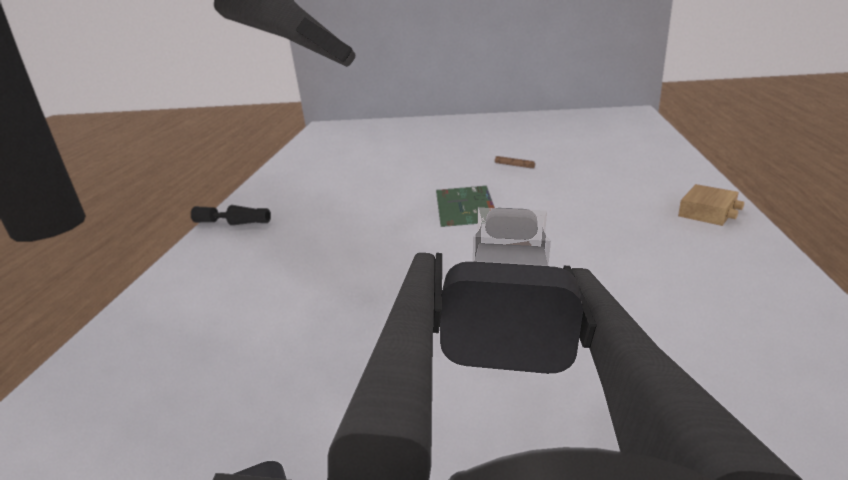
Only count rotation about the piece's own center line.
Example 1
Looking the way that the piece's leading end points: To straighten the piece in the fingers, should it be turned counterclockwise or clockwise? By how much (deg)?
Clockwise, 6 deg
